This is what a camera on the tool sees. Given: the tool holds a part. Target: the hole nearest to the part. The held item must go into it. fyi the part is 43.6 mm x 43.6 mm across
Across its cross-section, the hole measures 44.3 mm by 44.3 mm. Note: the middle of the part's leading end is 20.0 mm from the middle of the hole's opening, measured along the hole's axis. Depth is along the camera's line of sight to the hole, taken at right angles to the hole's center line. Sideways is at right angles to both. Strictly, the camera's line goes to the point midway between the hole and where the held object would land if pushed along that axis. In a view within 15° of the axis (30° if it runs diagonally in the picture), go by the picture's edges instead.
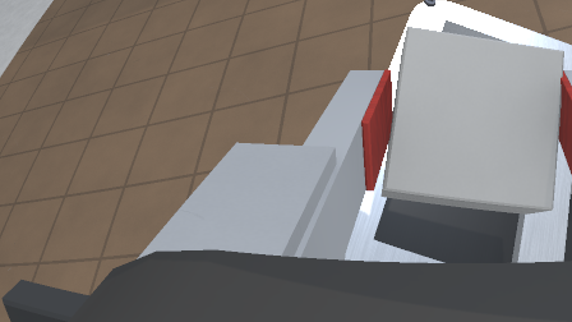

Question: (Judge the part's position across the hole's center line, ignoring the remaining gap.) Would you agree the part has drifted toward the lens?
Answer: No
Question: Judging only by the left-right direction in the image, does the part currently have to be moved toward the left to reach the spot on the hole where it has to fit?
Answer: No
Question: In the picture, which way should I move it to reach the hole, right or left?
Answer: right
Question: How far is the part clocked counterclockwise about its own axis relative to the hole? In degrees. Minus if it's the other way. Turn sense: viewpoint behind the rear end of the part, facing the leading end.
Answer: +11
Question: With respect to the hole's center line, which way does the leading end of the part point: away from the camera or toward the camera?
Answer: away
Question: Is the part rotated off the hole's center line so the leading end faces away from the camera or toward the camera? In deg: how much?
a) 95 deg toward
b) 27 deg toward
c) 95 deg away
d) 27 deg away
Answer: d
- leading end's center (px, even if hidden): (462, 135)
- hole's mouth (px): (458, 202)
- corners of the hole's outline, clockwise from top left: (409, 128), (531, 169), (514, 283), (373, 239)
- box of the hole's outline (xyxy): [373, 128, 531, 283]
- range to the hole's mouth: 19.6 cm
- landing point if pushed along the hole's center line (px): (445, 170)
